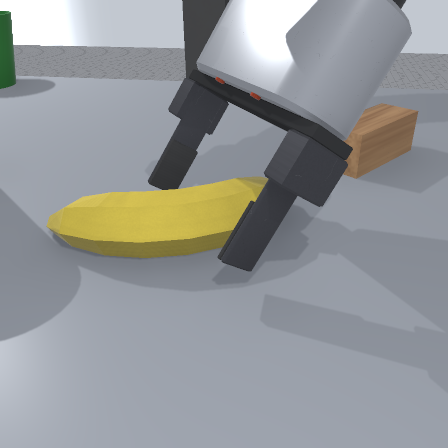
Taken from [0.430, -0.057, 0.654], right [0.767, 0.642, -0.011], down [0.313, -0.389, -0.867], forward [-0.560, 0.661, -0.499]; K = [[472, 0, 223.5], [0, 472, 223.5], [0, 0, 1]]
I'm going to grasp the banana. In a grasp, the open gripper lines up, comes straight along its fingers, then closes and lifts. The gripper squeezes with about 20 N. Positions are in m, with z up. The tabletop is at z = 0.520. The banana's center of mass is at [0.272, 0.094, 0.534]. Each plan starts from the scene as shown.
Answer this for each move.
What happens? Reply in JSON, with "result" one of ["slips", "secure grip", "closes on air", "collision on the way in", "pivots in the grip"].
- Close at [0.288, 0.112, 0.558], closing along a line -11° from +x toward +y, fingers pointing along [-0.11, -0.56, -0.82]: {"result": "closes on air"}
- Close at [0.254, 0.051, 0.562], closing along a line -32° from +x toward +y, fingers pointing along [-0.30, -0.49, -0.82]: {"result": "closes on air"}
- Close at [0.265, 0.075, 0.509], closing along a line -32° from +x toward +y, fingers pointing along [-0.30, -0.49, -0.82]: {"result": "collision on the way in"}
